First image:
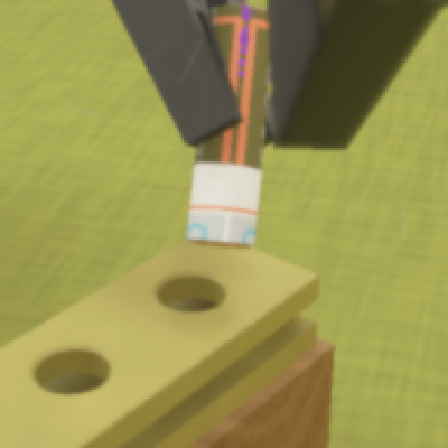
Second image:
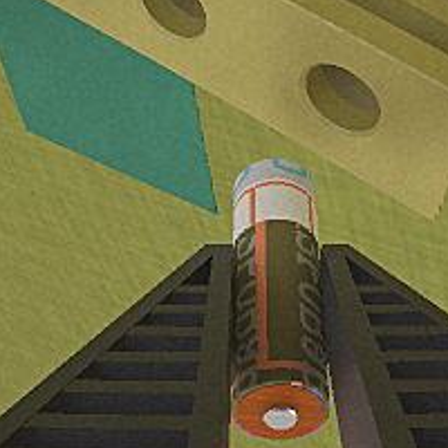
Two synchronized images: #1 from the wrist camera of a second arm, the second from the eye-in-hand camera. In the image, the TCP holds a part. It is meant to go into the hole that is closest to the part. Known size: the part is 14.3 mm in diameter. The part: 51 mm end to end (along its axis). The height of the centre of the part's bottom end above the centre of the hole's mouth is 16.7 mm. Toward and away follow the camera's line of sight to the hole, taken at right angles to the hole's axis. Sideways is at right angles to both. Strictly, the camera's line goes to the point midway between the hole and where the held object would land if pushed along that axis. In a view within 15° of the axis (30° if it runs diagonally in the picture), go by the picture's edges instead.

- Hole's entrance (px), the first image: (191, 291)
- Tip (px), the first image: (220, 244)
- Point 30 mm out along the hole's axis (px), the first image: (190, 171)
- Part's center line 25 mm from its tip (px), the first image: (231, 128)
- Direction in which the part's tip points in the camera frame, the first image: [-0.10, 0.99, -0.11]
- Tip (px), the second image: (274, 188)
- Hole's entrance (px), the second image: (340, 101)
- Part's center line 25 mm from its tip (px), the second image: (277, 288)
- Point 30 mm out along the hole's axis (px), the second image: (250, 216)
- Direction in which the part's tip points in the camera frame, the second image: [0.00, -0.67, 0.74]
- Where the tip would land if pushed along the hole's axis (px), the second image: (321, 128)
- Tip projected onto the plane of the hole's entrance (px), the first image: (219, 311)
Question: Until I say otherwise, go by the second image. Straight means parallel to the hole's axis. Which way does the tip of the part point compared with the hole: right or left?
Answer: Left
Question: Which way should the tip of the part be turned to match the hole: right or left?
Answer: Right
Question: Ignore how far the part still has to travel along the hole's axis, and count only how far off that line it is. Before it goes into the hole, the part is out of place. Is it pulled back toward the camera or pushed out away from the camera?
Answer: Pushed out
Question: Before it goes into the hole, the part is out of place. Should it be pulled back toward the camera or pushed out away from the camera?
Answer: Pulled back
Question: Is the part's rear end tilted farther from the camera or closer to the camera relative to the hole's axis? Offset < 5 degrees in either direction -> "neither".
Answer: Closer
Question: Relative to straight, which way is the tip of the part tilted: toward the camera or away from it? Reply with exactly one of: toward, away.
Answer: away
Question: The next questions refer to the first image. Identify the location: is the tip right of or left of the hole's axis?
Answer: Right
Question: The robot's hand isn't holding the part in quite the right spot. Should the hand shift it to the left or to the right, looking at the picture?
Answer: It should shift it to the left.
